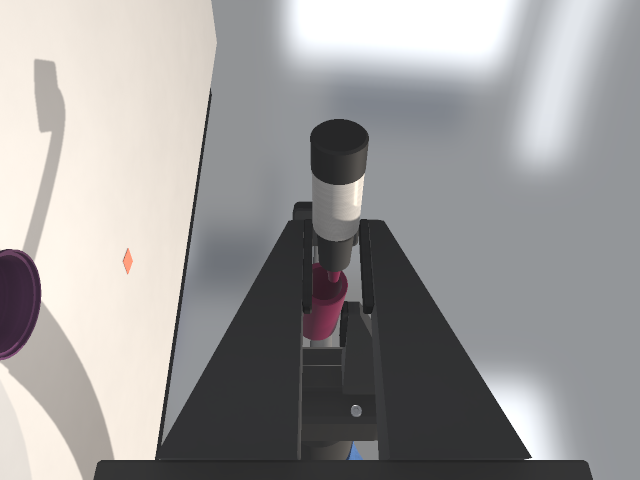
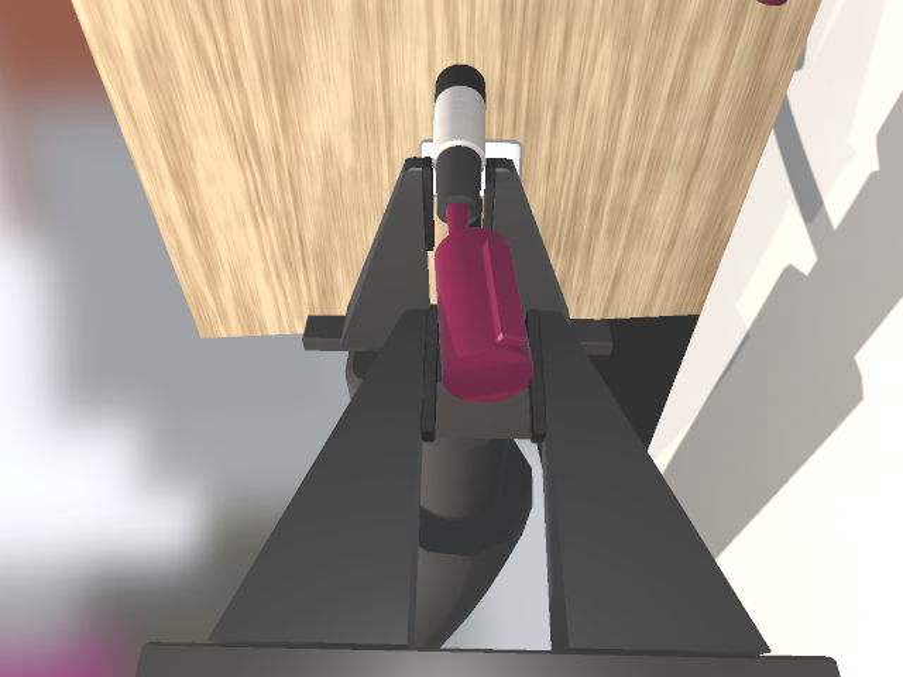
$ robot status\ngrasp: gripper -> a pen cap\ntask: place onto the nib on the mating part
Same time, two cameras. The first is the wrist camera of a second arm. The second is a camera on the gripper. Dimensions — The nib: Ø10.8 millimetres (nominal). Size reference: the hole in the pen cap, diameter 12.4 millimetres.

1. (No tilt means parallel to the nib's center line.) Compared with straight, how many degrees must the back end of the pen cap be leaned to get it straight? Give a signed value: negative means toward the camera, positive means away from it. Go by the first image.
-6.6°
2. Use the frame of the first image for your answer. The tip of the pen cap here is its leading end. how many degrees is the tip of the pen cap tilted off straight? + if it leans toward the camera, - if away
+6.6°
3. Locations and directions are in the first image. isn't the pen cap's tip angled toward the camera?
yes
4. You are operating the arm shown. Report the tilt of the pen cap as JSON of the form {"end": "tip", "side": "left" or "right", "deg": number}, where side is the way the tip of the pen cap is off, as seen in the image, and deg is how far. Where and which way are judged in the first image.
{"end": "tip", "side": "right", "deg": 5.1}
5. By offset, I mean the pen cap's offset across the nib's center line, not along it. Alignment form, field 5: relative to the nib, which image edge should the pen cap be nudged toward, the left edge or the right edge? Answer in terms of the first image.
Right edge
